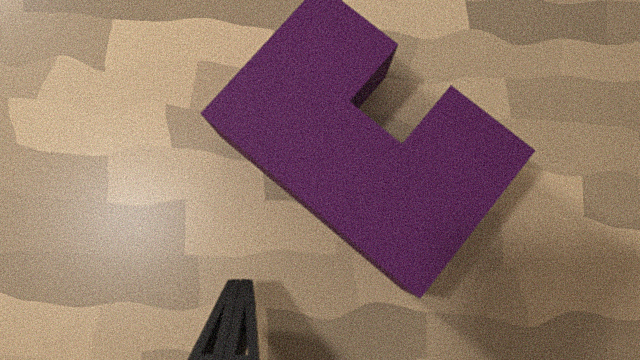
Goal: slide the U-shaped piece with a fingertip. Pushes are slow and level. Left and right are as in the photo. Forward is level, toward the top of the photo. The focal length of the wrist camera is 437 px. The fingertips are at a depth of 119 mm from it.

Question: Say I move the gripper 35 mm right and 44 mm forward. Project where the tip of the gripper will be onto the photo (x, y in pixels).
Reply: (367, 137)

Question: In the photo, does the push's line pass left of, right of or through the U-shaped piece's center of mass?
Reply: Through it

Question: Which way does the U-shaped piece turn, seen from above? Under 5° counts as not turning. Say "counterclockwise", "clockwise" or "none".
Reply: none
